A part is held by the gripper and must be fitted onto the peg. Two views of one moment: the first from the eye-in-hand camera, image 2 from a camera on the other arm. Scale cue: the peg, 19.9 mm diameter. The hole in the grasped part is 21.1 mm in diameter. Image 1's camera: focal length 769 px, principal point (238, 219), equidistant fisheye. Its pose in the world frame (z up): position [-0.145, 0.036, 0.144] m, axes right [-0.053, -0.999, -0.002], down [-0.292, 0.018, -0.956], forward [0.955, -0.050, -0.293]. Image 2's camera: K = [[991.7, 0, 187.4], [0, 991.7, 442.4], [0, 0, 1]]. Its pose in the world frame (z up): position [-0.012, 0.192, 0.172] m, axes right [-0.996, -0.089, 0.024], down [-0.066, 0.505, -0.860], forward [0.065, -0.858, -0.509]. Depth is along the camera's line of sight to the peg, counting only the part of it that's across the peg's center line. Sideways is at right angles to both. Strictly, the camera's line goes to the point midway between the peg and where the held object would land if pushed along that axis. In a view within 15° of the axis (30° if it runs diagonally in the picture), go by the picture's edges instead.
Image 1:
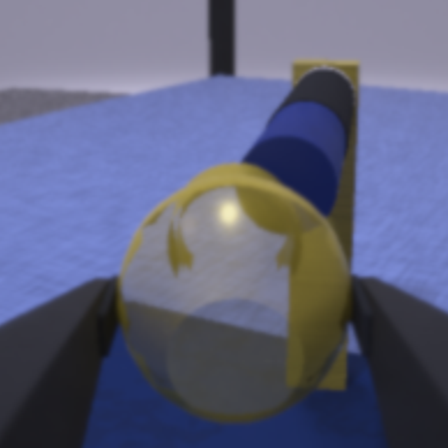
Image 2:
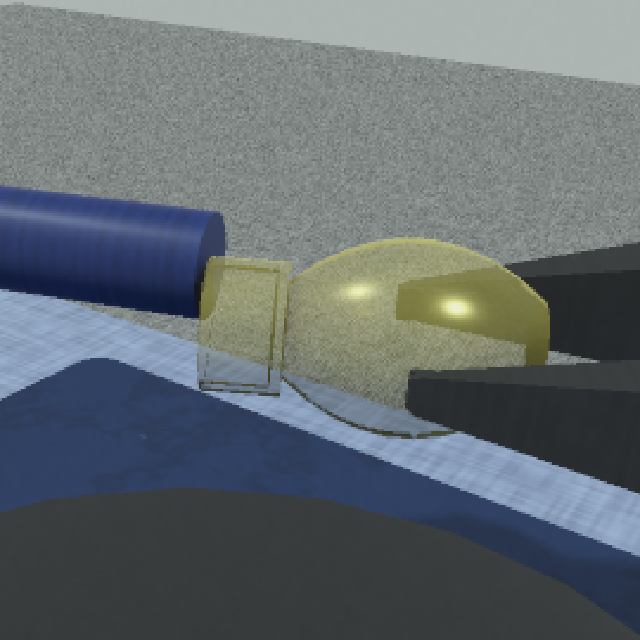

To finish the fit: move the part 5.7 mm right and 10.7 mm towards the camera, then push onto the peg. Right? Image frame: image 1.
Not yet. Tilt the part's rear end 9° left and 5° away from the camera, pivoting on its leading end. Then make that move, and guide it straight on.
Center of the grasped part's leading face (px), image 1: (234, 222)
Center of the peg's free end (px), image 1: (286, 186)
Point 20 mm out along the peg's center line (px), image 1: (273, 216)
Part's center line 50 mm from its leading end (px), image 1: (234, 334)
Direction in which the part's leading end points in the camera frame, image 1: [-0.01, -0.29, 0.96]
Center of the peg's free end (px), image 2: (211, 266)
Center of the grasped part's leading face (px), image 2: (205, 323)
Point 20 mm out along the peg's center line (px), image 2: (317, 281)
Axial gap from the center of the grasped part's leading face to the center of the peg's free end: 2.2 mm
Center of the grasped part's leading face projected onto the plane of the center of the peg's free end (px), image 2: (194, 322)
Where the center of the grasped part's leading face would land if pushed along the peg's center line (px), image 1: (236, 219)
